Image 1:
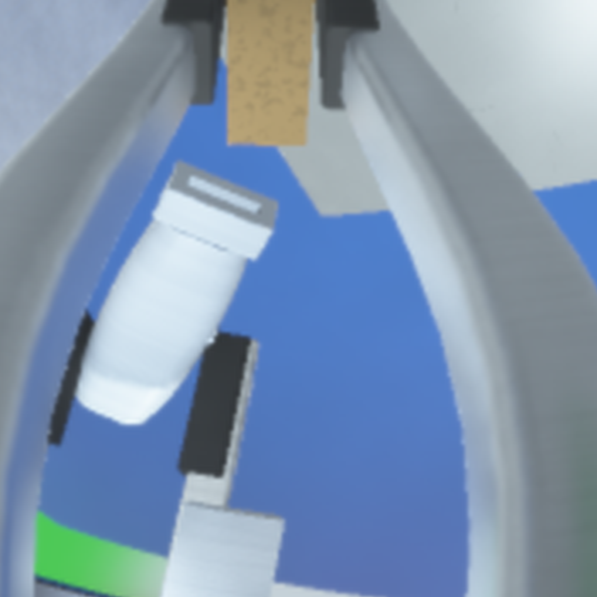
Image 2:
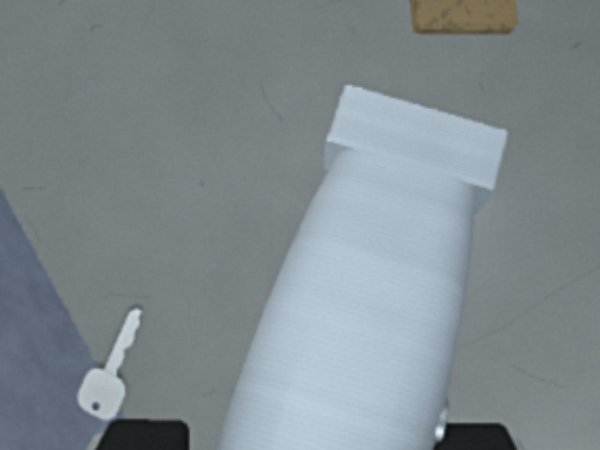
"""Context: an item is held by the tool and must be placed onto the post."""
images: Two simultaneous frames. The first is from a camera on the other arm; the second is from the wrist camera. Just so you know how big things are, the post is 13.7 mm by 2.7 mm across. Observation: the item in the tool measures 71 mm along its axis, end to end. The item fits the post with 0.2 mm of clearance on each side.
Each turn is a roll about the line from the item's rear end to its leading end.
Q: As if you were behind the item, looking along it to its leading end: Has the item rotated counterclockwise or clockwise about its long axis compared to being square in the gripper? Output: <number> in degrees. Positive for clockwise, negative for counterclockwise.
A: +1
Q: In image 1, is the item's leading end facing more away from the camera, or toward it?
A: Toward
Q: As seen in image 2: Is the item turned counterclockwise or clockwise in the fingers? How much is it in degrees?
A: Clockwise, 1 degree
